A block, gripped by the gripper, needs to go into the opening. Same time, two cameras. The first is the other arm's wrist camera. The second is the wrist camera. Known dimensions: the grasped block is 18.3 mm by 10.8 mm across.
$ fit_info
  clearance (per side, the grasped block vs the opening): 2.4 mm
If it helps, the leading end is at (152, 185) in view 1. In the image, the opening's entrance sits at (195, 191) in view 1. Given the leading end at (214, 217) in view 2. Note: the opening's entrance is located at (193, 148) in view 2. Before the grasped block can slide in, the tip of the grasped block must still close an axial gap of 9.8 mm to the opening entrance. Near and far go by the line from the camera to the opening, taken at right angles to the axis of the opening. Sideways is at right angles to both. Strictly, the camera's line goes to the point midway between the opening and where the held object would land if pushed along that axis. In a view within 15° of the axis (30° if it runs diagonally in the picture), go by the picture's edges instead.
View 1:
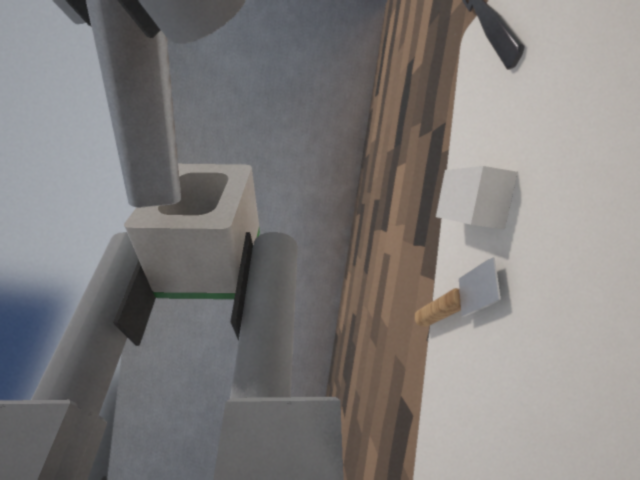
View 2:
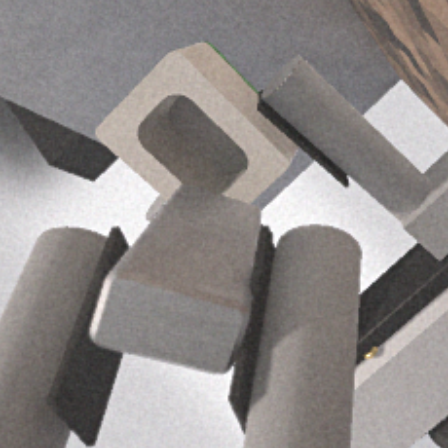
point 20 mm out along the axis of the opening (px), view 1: (178, 122)
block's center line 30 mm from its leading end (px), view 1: (131, 47)
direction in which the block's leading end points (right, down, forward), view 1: [-0.19, 0.74, 0.64]
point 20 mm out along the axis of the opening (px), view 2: (165, 172)
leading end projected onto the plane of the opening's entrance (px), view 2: (225, 203)
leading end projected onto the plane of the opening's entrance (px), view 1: (163, 219)

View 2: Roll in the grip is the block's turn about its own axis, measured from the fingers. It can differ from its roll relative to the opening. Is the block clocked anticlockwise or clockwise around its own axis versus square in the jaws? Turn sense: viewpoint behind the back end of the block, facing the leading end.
clockwise

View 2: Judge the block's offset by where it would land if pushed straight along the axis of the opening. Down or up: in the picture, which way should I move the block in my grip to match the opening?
up

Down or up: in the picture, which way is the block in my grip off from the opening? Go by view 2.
down

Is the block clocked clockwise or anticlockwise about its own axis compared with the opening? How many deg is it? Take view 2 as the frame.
anticlockwise, 26°

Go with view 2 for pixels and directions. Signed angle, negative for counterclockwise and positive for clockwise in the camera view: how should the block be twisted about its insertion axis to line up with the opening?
26°

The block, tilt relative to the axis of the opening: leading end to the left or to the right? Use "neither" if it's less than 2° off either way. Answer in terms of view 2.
left

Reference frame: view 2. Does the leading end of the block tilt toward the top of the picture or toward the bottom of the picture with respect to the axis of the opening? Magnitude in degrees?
down, 5°

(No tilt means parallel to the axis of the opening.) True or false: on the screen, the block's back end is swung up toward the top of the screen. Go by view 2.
True

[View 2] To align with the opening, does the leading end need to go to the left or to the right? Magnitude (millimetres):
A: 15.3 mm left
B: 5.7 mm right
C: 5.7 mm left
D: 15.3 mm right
C

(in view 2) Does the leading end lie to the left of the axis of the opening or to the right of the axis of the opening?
right
